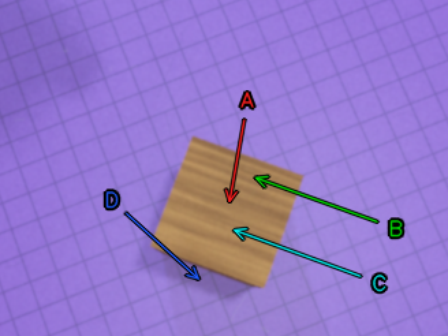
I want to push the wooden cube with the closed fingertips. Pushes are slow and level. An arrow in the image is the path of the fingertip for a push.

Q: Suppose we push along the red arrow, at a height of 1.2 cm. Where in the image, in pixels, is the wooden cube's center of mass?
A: [225, 218]

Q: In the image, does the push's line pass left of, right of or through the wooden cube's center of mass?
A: Through it

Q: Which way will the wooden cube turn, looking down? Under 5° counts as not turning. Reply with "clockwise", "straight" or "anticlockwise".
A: straight
